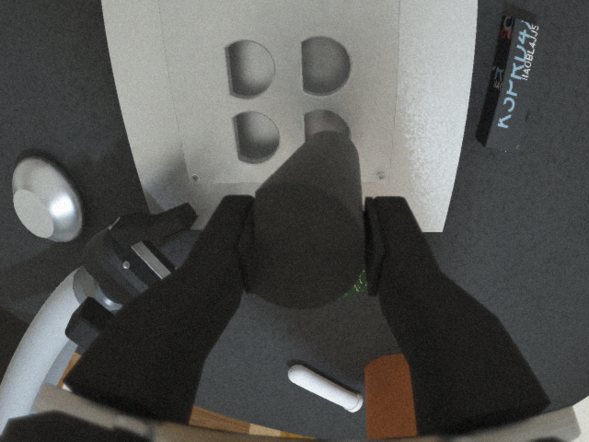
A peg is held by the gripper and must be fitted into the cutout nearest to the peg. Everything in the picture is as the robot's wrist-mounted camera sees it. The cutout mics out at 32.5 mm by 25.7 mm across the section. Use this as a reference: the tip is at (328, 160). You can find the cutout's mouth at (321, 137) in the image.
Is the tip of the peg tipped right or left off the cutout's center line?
Right
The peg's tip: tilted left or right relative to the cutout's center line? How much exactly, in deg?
Right, 5°
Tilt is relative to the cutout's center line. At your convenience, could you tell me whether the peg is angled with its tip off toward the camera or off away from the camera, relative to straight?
Away
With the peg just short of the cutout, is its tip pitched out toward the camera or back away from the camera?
Back away from the camera
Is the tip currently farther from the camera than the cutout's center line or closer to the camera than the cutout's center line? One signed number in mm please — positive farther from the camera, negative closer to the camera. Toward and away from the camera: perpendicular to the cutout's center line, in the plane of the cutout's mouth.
+5
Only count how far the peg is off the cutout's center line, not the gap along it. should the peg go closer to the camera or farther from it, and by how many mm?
closer to the camera, 5 mm
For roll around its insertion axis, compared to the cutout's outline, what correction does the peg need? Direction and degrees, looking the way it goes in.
Counterclockwise 4°
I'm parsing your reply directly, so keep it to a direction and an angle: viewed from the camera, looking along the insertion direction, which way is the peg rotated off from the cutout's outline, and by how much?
clockwise 4°
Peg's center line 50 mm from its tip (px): (318, 187)
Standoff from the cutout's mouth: 21 mm
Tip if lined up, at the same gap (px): (321, 152)
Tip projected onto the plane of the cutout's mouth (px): (327, 145)
